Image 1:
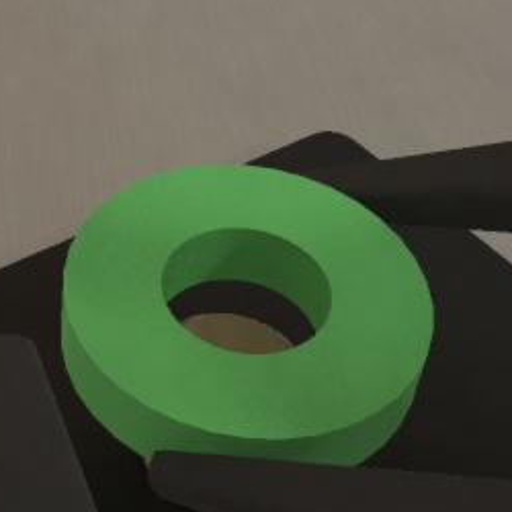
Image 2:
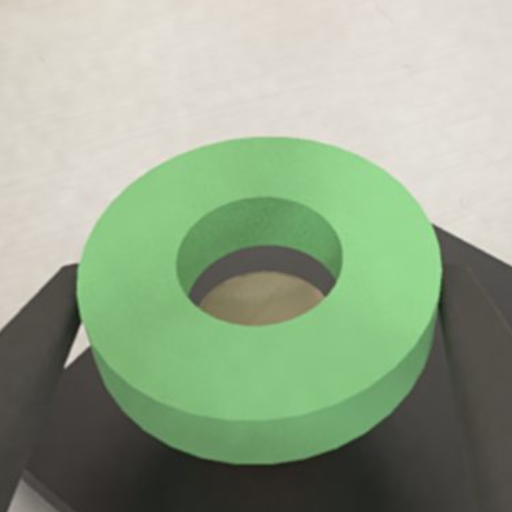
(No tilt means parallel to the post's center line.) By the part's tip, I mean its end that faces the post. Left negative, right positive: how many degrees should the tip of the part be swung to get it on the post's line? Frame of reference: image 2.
-3°
